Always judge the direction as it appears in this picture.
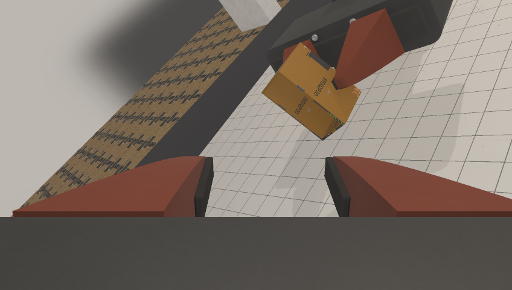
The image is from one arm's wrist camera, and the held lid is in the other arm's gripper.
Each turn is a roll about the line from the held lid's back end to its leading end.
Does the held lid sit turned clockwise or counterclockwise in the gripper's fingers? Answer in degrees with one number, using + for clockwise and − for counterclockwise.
-24
